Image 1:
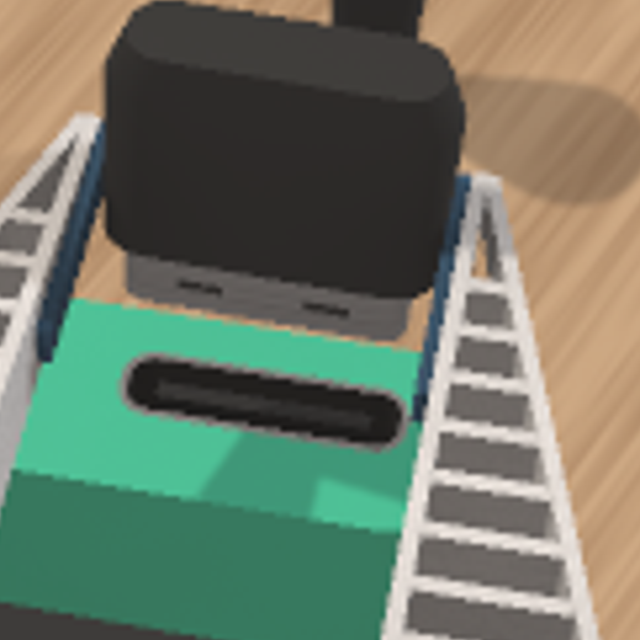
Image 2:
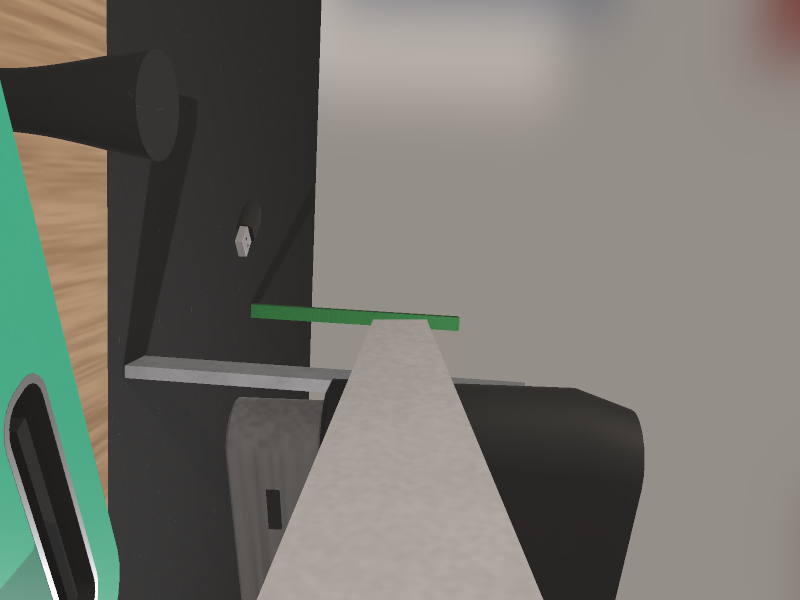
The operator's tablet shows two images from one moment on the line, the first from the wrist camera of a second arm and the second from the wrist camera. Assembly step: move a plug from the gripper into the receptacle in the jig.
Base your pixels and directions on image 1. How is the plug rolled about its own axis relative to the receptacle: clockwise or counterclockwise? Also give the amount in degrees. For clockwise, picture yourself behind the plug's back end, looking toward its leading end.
0°
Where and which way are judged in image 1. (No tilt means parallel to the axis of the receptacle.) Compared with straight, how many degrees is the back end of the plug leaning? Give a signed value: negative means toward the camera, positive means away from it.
-2°
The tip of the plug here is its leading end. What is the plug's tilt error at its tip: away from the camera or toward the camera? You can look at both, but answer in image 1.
The tip is off by 2° away from the camera.
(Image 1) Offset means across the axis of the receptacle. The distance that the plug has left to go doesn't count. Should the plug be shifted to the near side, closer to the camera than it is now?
No
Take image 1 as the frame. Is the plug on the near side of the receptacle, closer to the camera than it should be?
Yes
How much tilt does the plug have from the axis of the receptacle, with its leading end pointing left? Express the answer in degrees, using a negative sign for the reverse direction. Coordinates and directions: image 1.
1
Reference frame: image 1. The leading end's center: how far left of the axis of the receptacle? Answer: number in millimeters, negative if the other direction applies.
0.3
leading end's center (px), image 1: [266, 298]
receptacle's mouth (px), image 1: [263, 401]
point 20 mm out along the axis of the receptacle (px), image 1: [269, 294]
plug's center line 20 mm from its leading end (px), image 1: [276, 182]
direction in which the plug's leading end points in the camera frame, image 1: [-0.01, 0.57, 0.82]
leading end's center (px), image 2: [243, 532]
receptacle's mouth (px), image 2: [57, 520]
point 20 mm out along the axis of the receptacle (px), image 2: [235, 521]
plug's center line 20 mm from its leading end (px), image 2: [424, 539]
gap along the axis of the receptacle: 21.2 mm
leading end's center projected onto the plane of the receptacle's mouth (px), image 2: [51, 531]
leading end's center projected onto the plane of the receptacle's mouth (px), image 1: [260, 411]
